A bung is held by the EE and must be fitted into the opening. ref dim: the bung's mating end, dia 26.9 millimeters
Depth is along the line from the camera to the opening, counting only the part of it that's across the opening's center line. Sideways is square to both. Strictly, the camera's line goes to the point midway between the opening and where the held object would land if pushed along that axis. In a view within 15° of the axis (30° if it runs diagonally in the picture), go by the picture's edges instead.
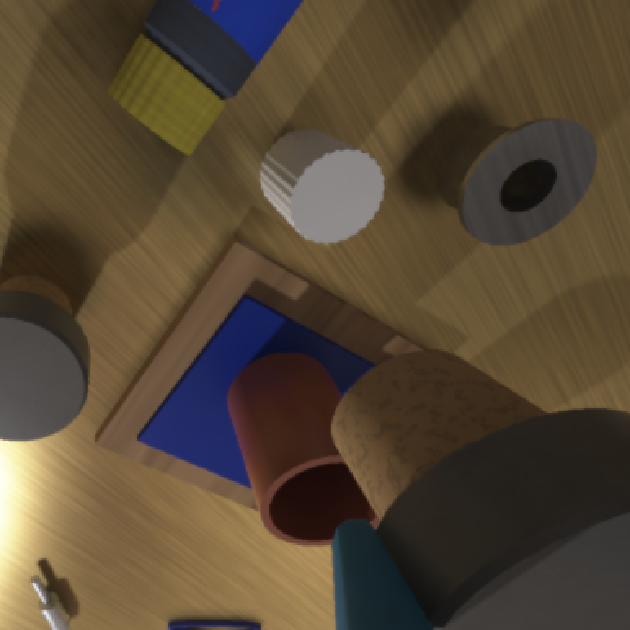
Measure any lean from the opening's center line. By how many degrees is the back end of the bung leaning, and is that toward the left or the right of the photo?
6°, toward the right.
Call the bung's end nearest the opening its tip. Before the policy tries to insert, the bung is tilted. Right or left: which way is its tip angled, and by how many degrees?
Left, 6 degrees
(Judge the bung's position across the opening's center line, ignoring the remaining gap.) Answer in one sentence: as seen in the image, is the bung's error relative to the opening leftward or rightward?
Its error is rightward.
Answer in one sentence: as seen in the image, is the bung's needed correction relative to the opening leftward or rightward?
Its needed correction is leftward.
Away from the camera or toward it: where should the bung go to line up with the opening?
Away from it
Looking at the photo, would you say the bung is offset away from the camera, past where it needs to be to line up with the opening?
No
